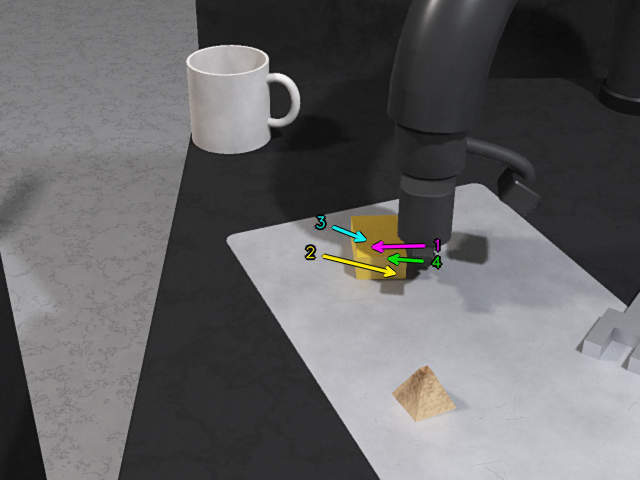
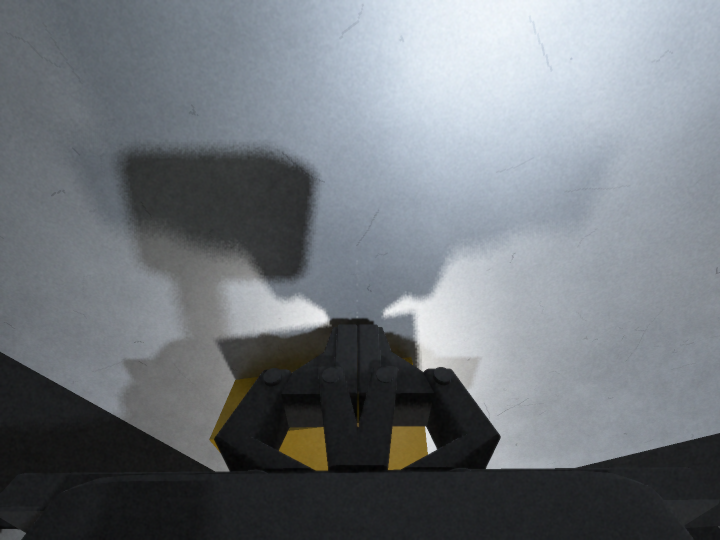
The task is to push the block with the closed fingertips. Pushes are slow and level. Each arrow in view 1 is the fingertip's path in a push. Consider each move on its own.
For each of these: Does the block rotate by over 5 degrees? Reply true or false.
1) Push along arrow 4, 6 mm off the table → true
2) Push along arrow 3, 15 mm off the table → true
